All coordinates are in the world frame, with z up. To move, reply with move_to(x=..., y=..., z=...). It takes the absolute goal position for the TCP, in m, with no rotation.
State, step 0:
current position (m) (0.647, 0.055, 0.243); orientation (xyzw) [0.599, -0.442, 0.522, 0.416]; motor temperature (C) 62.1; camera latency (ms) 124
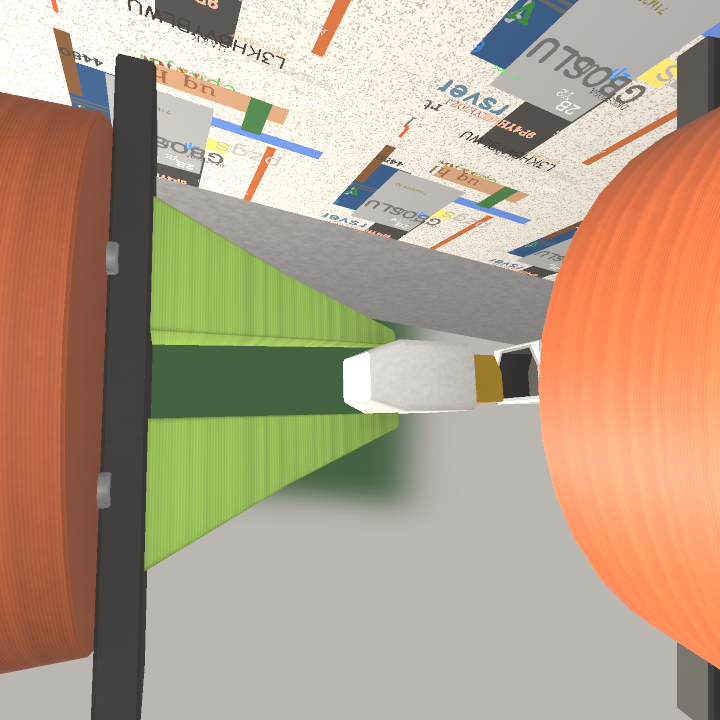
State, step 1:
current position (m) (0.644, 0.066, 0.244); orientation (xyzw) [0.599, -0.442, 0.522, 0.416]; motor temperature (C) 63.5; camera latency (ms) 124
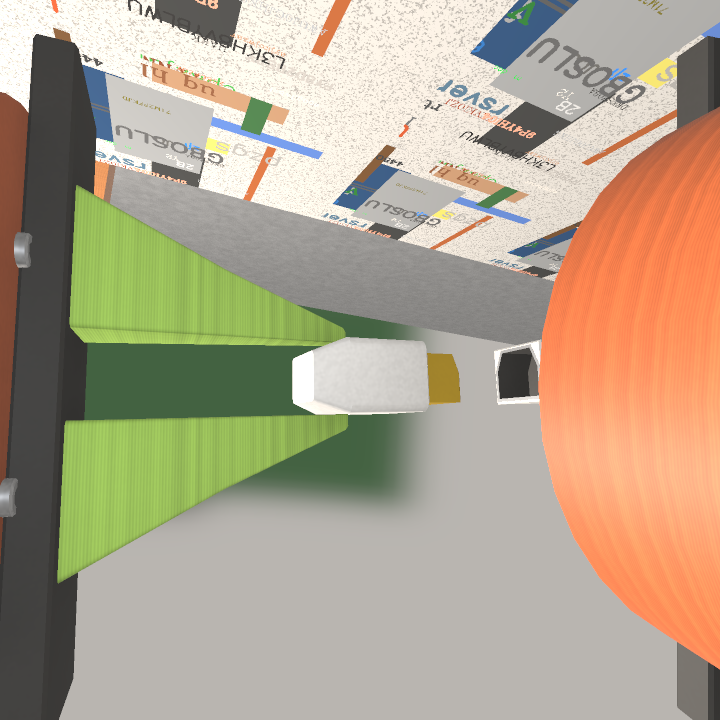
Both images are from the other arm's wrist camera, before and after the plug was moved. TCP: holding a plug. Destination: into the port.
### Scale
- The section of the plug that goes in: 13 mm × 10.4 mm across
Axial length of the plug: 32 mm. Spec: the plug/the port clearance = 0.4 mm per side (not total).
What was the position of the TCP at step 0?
(0.647, 0.055, 0.243)
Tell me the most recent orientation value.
[0.599, -0.442, 0.522, 0.416]
